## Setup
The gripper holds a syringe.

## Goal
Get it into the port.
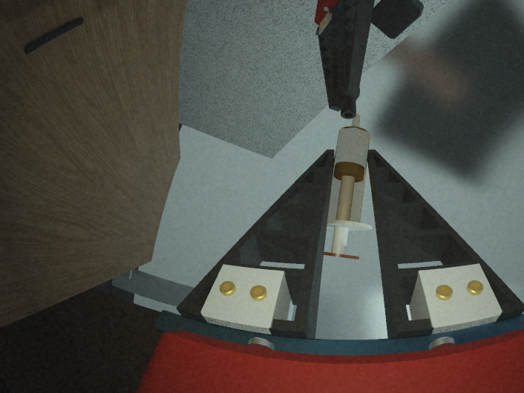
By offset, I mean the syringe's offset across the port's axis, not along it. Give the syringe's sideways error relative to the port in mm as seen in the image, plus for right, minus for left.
+5.1 mm
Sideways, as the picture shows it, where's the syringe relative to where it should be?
Too far right
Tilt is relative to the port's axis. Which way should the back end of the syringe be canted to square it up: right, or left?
It should be canted right.
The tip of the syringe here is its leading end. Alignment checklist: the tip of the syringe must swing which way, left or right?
left
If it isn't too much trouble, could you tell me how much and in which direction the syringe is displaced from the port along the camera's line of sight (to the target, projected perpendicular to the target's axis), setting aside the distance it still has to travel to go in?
2.1 mm toward the camera
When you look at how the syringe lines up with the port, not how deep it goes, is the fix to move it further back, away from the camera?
Yes
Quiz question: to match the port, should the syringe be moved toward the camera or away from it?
Away from it
